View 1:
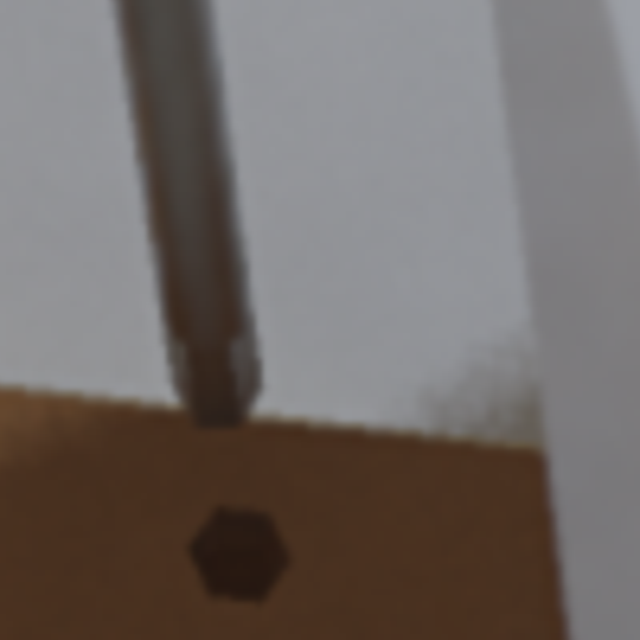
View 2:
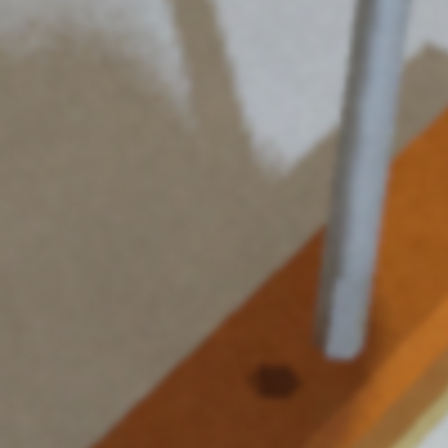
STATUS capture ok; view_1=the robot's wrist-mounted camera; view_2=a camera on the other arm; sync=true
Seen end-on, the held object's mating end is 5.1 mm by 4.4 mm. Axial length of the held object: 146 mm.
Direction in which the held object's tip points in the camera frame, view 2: [-0.15, 0.75, 0.65]
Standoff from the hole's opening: 6.5 mm
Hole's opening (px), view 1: (239, 554)
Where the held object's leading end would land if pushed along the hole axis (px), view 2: (335, 394)
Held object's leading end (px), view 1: (218, 391)

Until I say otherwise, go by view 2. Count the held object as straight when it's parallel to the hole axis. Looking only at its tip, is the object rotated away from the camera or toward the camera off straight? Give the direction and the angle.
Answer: Toward the camera, 4.0°

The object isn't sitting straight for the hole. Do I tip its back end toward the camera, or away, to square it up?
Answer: Toward
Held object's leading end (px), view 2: (337, 346)
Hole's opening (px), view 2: (273, 381)
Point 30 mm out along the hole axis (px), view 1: (259, 315)
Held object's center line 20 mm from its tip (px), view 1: (193, 214)
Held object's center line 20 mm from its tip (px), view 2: (359, 180)

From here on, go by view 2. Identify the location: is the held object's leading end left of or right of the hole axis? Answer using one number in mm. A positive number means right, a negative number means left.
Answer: 6.2

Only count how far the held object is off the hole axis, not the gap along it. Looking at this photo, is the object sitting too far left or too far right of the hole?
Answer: It's sitting too far right.
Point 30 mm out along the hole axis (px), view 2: (279, 145)
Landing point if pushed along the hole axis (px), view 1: (214, 441)

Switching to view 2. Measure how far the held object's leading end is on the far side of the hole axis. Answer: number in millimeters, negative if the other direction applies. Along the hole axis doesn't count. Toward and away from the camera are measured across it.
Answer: -1.6
